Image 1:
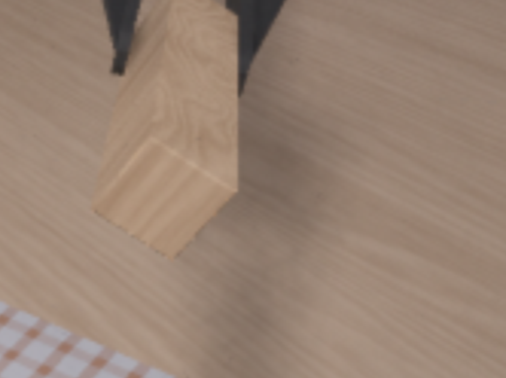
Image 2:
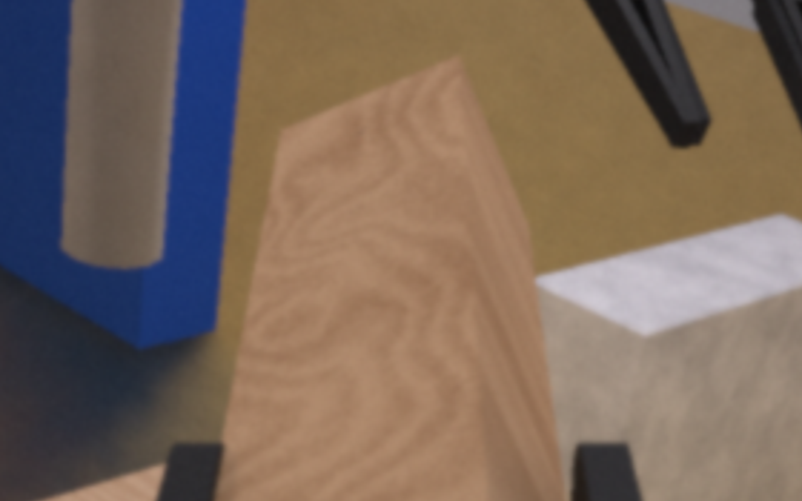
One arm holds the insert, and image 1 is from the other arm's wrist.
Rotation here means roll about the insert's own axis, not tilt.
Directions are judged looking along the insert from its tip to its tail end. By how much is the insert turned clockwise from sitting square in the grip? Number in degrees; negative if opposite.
23
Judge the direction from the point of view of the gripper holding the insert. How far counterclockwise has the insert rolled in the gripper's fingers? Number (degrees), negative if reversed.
23
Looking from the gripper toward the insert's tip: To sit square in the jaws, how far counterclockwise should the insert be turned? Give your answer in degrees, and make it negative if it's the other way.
-23
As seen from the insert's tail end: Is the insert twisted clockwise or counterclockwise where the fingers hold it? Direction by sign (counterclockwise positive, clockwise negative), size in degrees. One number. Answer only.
23
